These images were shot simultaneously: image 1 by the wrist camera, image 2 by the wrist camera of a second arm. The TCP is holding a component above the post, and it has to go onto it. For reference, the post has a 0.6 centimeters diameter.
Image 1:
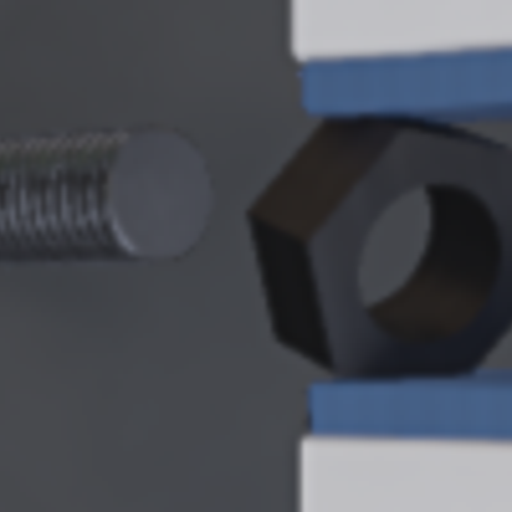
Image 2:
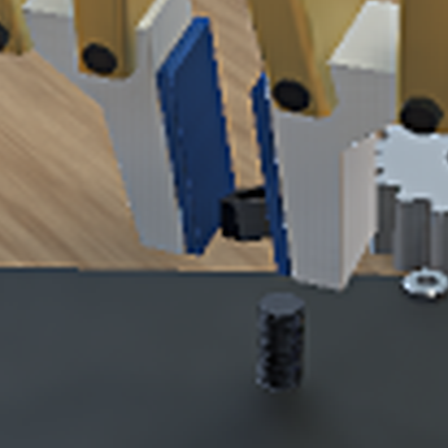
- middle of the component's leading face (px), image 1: (361, 230)
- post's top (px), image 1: (162, 194)
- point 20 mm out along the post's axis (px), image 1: (509, 179)
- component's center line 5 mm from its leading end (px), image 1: (429, 263)
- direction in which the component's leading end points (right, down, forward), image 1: [-0.45, -0.27, 0.85]
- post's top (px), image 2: (281, 303)
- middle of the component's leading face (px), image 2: (265, 231)
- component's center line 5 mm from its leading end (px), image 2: (259, 193)
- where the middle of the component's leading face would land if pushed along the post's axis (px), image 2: (265, 304)
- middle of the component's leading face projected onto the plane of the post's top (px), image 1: (184, 235)
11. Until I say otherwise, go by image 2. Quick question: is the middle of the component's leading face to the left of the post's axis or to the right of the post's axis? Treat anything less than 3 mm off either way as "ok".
ok
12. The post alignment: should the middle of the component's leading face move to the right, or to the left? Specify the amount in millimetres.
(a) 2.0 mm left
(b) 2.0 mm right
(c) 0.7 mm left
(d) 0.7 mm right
b
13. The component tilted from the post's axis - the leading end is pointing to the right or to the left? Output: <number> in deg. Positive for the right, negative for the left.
9
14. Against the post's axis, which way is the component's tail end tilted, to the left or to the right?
left
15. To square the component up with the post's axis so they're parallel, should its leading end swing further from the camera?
yes
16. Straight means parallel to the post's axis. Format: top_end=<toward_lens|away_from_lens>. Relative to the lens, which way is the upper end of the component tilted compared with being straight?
top_end=away_from_lens
